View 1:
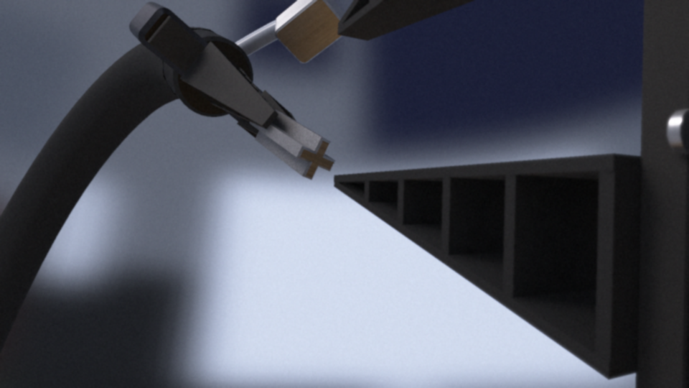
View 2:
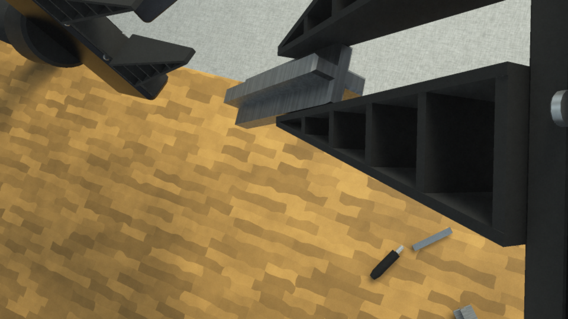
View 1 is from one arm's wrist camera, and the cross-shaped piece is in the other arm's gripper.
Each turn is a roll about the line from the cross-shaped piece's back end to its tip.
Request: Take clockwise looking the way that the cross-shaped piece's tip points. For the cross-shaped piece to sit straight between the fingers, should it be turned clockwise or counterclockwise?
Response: counterclockwise

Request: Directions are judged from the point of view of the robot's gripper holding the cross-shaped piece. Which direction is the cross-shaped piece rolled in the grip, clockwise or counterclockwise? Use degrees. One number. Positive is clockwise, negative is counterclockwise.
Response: 14.2

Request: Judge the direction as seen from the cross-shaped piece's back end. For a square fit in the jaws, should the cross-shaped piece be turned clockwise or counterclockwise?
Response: counterclockwise
